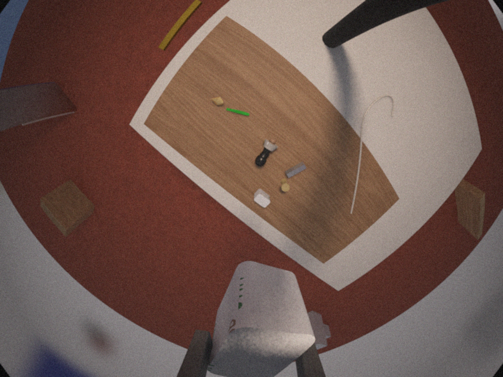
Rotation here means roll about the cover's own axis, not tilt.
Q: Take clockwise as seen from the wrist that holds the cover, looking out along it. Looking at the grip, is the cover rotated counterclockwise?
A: No
